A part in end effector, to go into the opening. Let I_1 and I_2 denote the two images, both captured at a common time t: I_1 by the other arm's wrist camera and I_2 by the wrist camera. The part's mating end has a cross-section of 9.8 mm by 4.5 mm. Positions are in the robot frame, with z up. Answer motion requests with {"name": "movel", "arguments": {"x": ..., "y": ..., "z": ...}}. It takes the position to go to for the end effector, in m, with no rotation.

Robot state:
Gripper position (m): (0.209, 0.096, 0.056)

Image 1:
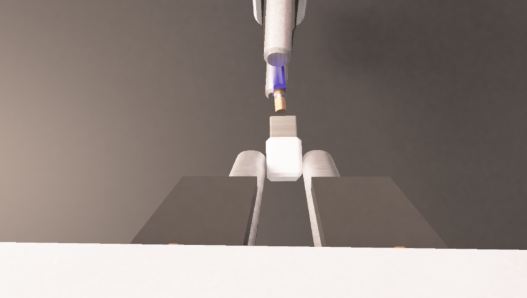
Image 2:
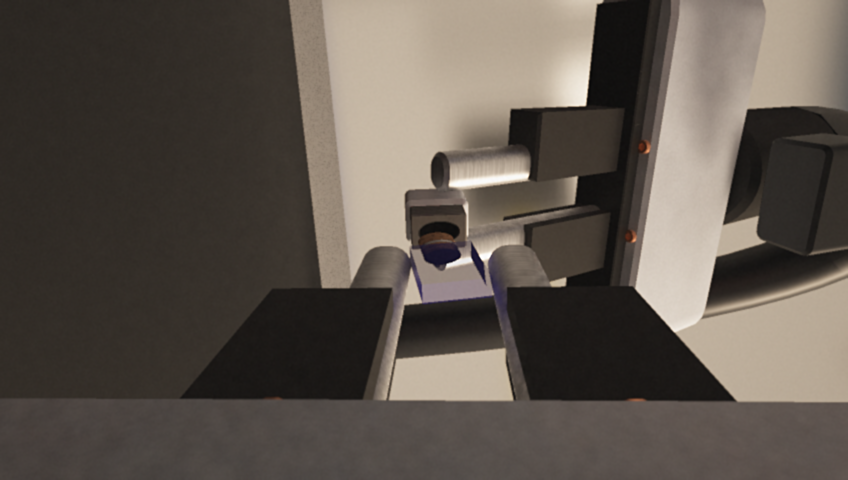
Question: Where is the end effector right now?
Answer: (0.209, 0.096, 0.056)
